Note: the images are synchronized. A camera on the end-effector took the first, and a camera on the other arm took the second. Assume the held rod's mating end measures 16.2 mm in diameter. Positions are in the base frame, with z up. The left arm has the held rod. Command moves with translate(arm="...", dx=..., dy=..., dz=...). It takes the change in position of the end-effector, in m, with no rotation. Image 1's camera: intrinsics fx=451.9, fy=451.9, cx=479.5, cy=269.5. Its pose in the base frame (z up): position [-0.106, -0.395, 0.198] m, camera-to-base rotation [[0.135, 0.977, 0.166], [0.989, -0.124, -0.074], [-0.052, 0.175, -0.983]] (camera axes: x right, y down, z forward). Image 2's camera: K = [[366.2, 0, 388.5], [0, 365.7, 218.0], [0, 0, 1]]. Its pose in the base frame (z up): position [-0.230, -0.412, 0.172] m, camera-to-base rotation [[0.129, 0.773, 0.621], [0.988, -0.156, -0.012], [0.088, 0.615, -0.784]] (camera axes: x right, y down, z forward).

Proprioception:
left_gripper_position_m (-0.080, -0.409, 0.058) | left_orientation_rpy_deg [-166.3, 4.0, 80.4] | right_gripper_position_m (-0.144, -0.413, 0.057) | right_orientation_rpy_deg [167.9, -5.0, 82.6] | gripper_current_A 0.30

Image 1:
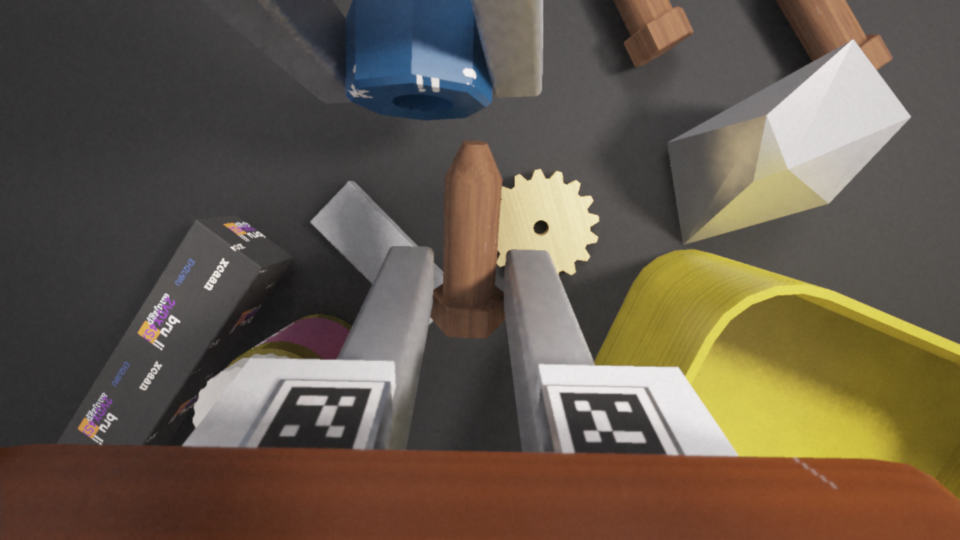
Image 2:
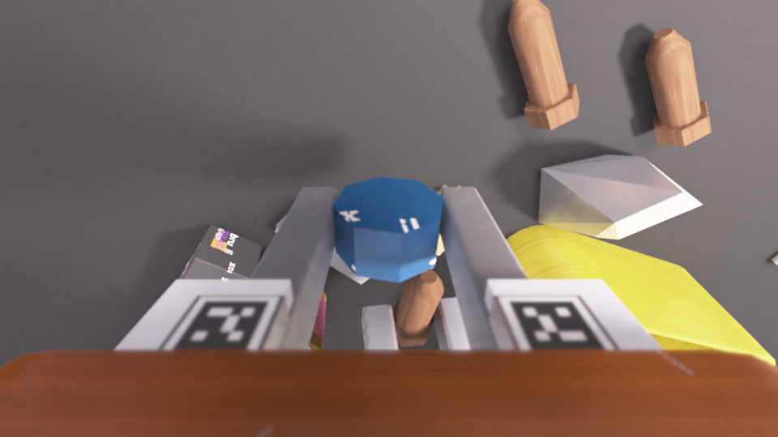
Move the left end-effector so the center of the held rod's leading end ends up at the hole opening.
translate(arm="left", dx=-0.013, dy=-0.013, dz=-0.004)
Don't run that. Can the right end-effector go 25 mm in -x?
translate(arm="right", dx=-0.025, dy=0.000, dz=0.000)
